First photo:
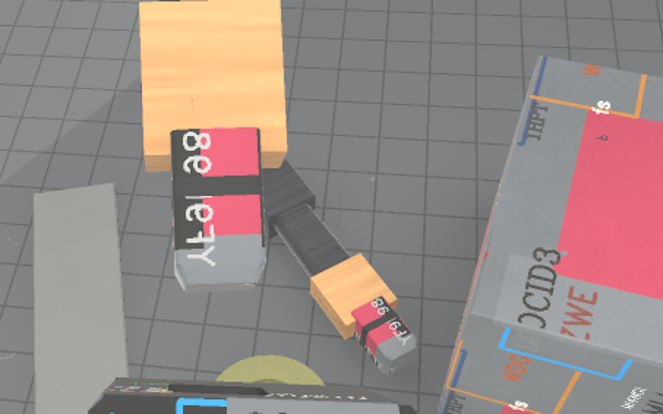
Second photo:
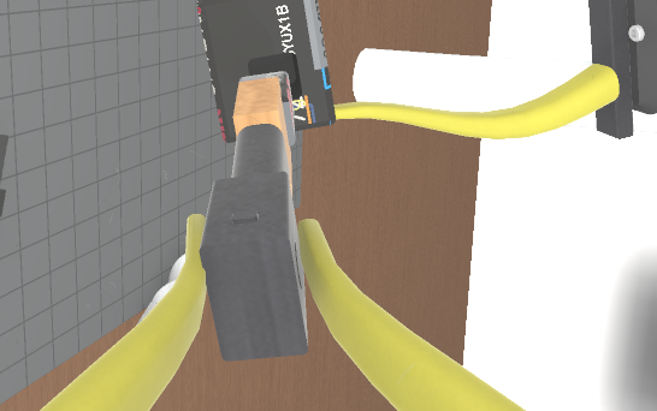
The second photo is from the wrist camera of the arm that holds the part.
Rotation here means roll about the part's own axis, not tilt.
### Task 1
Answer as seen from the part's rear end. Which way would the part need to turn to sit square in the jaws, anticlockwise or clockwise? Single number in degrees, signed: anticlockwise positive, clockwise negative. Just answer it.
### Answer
-14
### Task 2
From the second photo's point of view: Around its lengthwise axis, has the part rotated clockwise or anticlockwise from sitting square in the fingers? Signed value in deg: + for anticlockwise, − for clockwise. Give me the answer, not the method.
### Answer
14
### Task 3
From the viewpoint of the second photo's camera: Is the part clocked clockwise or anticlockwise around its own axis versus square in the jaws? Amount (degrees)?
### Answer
Anticlockwise, 14 degrees
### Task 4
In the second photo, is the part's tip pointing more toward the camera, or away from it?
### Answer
Away
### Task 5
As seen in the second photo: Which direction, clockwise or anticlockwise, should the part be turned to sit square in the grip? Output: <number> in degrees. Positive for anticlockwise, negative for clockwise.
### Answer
-14
